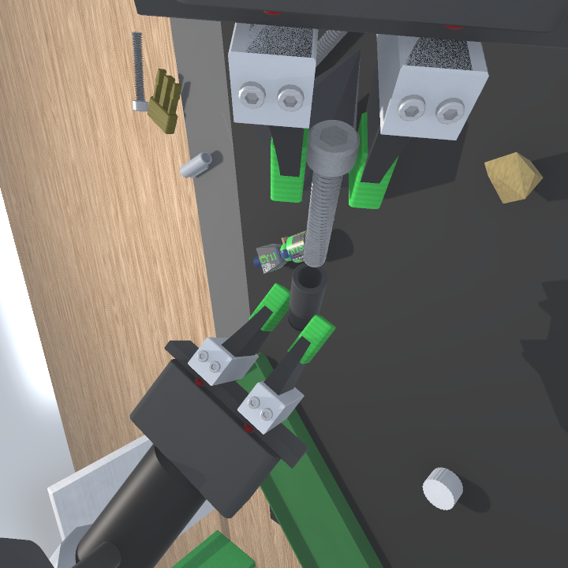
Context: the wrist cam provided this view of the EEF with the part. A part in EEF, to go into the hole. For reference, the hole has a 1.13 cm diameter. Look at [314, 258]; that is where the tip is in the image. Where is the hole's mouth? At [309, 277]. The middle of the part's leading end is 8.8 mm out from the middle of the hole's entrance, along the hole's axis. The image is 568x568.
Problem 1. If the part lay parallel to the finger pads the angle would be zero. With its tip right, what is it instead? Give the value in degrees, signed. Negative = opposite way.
1
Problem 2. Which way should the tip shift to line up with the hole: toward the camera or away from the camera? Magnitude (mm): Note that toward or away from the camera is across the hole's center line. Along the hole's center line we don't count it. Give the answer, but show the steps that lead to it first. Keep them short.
Tip at [314, 258], hole at [309, 277]
Gap along the axis ≈ 8.8 mm
Pushed straight in, it lands at [312, 268]
Its miss has a component of 9.1 px away from the camera
Scale that way ≈ 1.93 px/mm
Offset = 9.1 / 1.93 = 4.7 mm
Answer: 4.7 mm toward
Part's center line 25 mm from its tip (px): [319, 223]
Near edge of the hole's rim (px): [307, 288]
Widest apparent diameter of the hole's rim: 25 px
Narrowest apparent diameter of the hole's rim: 22 px
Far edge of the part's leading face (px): [316, 249]
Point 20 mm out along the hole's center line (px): [314, 253]
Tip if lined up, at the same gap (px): [311, 267]
